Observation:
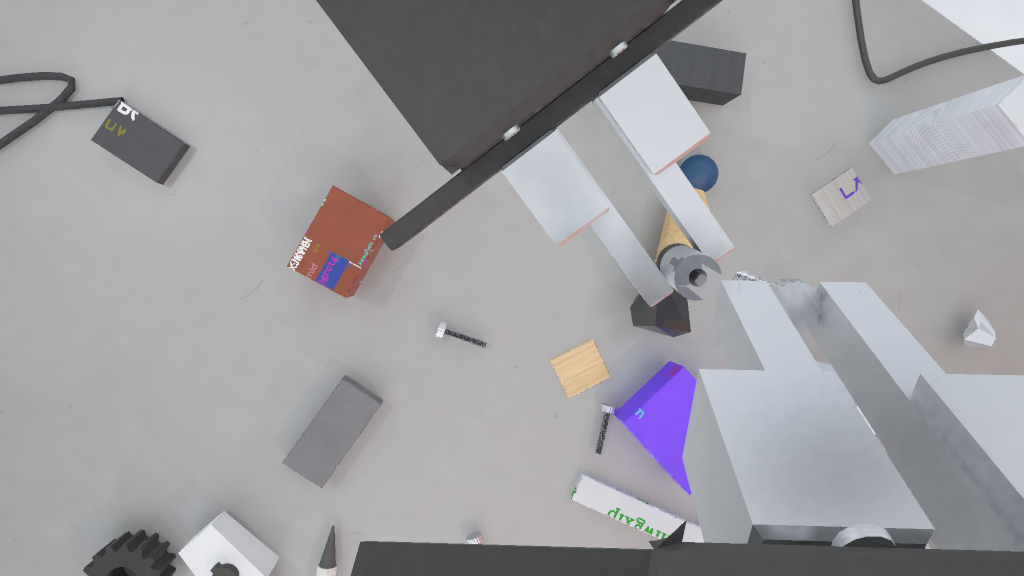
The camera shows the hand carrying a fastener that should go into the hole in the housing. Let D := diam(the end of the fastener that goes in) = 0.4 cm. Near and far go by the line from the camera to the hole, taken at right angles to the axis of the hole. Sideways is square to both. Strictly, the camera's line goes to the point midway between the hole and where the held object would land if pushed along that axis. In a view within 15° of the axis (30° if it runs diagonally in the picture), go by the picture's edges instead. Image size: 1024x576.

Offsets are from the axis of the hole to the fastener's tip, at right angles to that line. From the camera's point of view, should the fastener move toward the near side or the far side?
Toward the near side.
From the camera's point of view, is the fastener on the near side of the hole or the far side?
The far side.
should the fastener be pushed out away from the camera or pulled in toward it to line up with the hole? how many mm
pulled in toward the camera, 1.0 mm
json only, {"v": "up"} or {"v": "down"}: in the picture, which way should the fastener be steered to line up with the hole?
{"v": "down"}
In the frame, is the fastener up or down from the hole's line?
It's up from the line in the frame.
